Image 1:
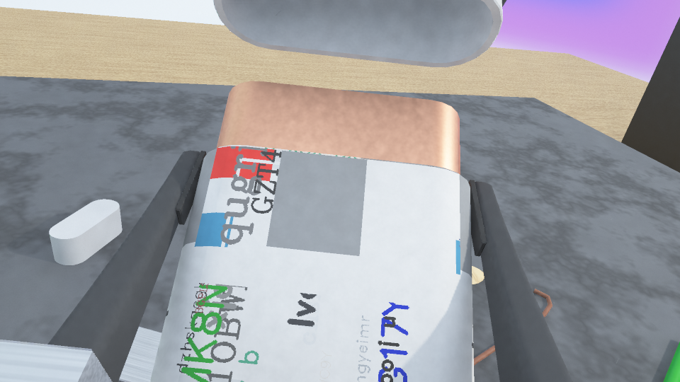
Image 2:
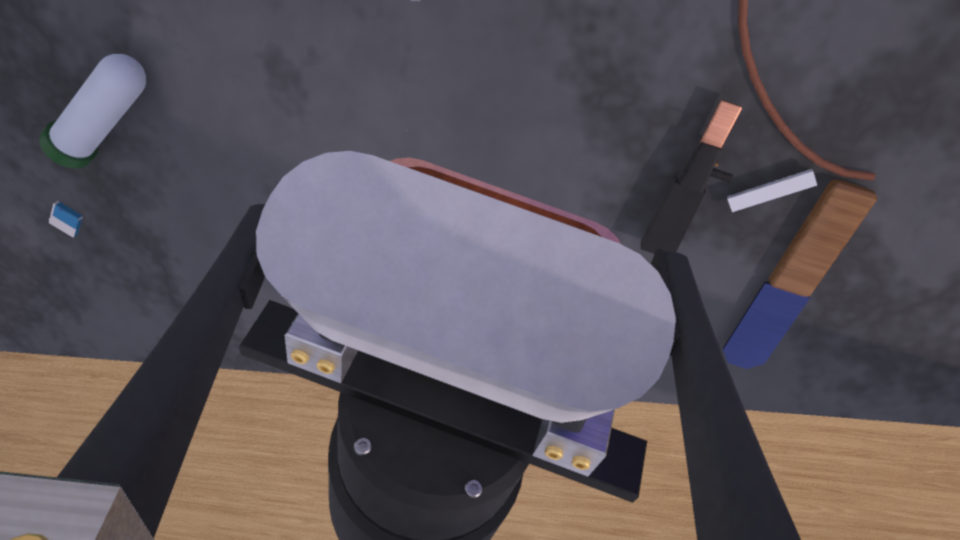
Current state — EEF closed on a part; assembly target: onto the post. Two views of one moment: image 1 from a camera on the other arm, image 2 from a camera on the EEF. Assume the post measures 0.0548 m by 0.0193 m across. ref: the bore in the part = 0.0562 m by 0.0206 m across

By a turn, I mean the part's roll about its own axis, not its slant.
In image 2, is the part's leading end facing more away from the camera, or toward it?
Away

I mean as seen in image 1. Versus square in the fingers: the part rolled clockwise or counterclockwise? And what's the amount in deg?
Counterclockwise, 14 degrees
